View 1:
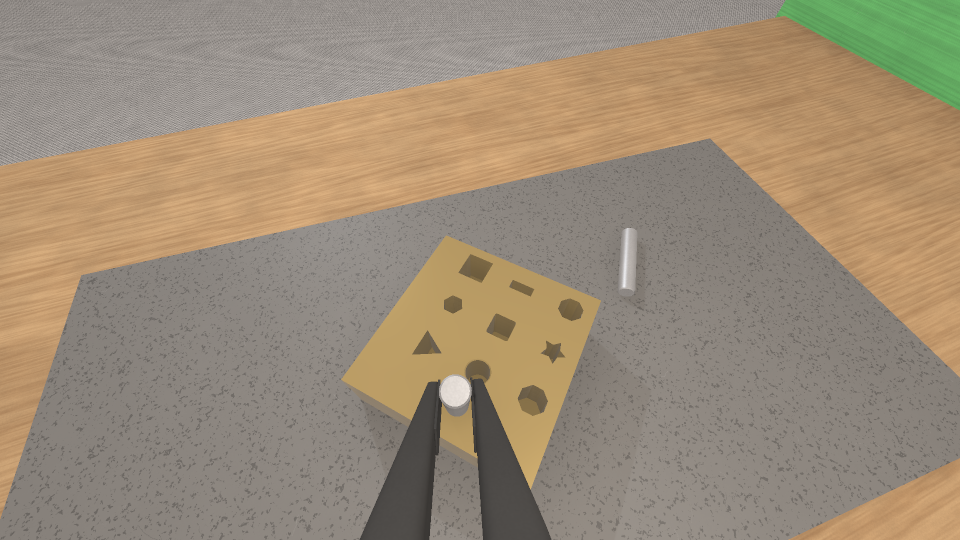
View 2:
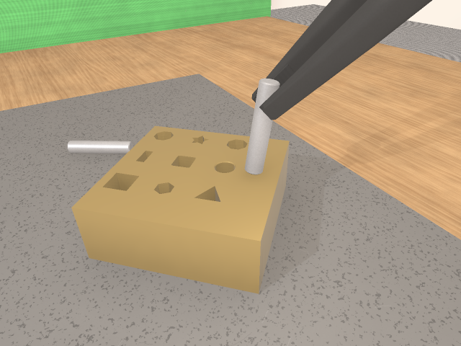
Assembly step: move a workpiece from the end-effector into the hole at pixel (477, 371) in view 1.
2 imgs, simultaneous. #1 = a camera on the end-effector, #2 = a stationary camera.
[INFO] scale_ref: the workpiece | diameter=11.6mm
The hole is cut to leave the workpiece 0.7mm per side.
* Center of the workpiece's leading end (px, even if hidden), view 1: (457, 404)
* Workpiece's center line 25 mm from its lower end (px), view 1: (456, 399)
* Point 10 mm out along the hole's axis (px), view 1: (478, 365)
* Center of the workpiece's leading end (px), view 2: (253, 170)
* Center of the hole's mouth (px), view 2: (224, 166)
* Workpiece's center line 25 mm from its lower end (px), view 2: (260, 134)
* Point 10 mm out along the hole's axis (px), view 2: (224, 153)
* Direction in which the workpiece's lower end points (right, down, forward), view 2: [-0.13, 0.86, 0.49]
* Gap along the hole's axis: 1.1 mm
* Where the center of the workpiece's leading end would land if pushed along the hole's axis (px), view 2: (253, 172)
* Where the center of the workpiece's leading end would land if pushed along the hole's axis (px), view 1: (457, 404)
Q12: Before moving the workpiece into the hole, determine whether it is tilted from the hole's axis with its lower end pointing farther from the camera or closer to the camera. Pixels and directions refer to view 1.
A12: Farther
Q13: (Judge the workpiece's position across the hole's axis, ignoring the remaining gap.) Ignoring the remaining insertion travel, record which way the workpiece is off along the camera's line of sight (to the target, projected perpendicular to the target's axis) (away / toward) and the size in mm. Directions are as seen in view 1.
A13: Toward, 15.8 mm
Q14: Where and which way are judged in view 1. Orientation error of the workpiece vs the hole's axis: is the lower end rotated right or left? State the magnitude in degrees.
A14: 1.2 deg left
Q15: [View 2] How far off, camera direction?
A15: 6.4 mm too close to the camera.
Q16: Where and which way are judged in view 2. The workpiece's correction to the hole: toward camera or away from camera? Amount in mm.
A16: Away from camera, 6.4 mm.
